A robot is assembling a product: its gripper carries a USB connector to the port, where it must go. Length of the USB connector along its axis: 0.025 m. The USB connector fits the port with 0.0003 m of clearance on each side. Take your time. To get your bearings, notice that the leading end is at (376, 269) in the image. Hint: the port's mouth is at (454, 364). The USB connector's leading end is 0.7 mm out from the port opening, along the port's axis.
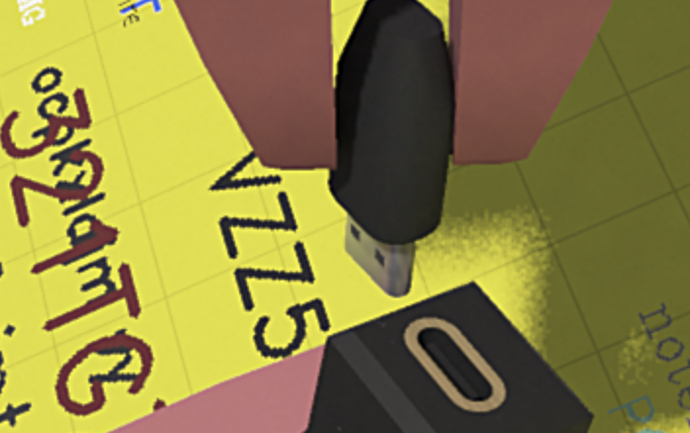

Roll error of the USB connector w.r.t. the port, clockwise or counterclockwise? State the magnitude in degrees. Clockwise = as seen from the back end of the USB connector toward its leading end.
0.1° clockwise
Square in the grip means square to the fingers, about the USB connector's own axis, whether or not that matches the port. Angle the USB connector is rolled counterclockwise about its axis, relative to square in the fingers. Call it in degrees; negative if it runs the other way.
+31.7
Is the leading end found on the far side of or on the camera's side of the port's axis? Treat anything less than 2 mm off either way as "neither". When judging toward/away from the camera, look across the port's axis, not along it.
far side
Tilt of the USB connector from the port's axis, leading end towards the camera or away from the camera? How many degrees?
1.9° towards
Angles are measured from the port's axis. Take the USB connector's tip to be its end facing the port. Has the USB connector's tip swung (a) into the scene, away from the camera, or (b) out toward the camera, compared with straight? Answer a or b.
b
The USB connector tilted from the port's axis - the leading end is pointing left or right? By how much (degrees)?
5.4° right
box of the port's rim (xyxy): [416, 327, 493, 402]
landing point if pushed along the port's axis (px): (375, 275)
